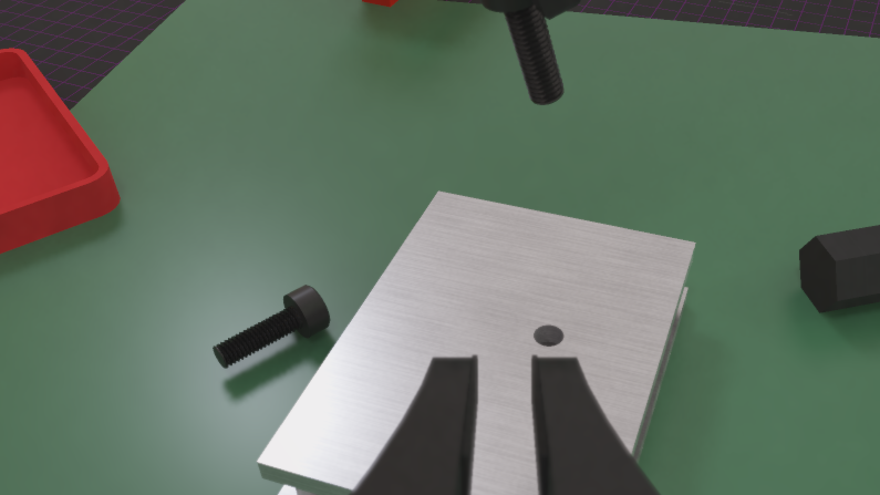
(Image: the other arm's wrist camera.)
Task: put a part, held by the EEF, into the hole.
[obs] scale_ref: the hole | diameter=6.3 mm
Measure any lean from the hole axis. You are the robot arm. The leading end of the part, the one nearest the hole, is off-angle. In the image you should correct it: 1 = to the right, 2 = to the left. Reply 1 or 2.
2

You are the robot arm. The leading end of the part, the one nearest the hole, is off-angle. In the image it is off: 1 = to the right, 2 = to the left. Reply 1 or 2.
1

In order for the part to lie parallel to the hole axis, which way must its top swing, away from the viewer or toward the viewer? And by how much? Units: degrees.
away, 8°

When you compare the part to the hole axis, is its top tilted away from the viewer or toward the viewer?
toward

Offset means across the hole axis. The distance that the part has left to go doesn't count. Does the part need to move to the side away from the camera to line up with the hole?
Yes
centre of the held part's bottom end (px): (547, 94)
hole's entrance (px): (548, 335)
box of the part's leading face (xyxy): [530, 82, 564, 105]
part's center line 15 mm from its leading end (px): (525, 17)
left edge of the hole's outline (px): (533, 335)
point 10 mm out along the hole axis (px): (549, 300)
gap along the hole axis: 57.0 mm
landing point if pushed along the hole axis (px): (541, 337)
